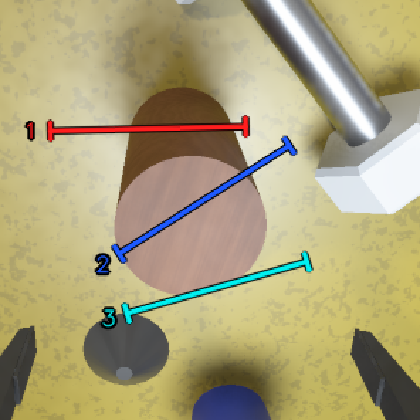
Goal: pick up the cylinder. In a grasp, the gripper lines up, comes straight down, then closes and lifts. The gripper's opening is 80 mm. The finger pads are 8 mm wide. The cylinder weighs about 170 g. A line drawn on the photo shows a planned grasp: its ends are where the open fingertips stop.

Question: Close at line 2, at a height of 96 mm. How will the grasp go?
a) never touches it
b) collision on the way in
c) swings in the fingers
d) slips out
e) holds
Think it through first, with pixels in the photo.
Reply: Open fingertips: (119, 253) and (289, 145)
Way in: clear.
The fingers overlap it by 22 mm from their tips.
Width at the pads: 55 mm
Once gripped, the pads press on it head-on.
Weight: about 170 g
Center of mass: (184, 176), 1 mm horizontally from the middle of where it's gripped
The pads can hold that.
Answer: e
